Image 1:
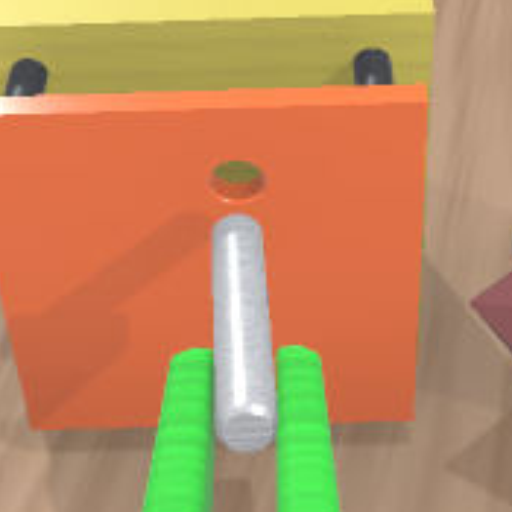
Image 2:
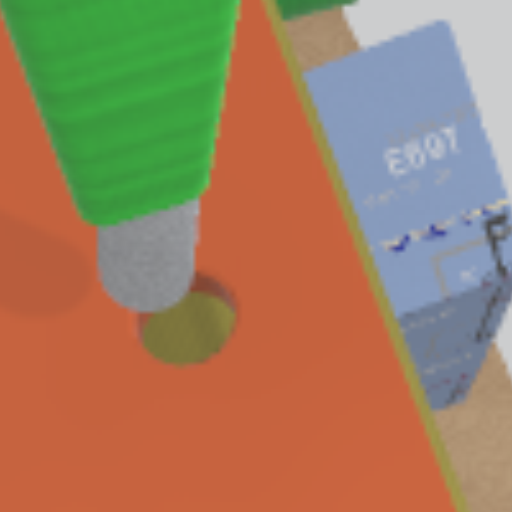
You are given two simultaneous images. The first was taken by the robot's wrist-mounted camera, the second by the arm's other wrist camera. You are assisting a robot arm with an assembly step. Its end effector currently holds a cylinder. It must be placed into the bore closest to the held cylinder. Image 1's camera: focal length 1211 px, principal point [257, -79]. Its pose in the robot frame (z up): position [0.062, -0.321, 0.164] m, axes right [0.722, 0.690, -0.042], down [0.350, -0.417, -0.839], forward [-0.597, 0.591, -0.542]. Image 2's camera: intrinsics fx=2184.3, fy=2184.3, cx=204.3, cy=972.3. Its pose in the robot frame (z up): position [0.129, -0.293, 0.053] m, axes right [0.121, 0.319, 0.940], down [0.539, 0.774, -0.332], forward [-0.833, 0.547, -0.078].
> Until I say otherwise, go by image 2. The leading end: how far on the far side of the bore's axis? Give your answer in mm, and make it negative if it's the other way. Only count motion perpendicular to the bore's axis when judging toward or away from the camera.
0
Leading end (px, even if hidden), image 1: [236, 232]
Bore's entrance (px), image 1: [237, 182]
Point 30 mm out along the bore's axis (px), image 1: [232, 392]
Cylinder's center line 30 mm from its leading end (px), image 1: [246, 421]
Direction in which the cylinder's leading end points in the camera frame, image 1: [-0.05, -0.37, 0.93]
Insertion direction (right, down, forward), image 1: [0.00, -0.54, 0.84]
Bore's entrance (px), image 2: [183, 315]
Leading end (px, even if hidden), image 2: [145, 272]
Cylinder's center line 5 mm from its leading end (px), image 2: [147, 232]
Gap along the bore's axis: 7 mm
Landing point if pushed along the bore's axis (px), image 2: [163, 323]
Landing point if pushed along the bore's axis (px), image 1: [237, 191]
